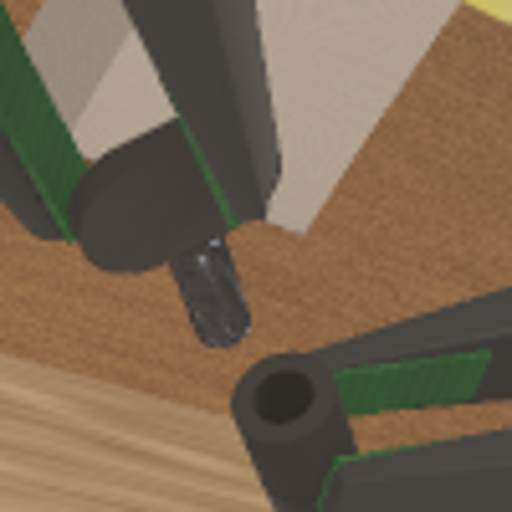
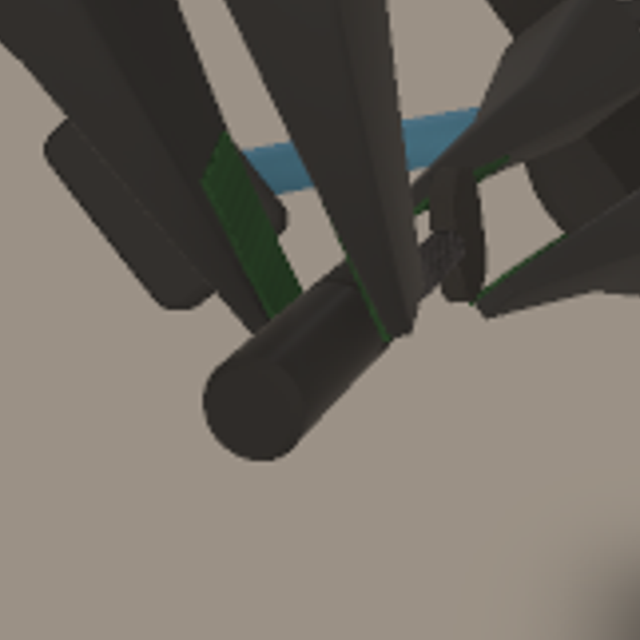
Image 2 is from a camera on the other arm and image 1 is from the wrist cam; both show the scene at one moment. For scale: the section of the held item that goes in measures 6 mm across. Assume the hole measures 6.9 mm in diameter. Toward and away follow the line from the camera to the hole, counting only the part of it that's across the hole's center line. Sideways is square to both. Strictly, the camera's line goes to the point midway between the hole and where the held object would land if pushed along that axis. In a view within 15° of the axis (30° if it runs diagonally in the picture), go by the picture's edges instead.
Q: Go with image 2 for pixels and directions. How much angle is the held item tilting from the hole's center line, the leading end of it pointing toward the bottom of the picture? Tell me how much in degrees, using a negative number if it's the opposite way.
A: 1
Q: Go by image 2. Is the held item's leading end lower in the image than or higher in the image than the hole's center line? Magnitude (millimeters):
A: 3.2 mm lower
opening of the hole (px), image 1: (283, 396)
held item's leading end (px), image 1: (224, 326)
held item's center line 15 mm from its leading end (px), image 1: (191, 235)
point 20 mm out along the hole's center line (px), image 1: (242, 286)
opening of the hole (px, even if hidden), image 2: (372, 296)
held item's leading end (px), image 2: (412, 281)
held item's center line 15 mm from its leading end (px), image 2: (445, 248)
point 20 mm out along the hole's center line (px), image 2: (422, 250)
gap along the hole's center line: 16.6 mm
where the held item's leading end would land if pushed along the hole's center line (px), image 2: (370, 321)
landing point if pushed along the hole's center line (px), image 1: (259, 415)
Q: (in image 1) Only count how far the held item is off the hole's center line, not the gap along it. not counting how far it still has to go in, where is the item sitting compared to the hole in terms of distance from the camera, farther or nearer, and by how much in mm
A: nearer, 1.1 mm
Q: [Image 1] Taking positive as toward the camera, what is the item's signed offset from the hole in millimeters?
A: +1.1 mm
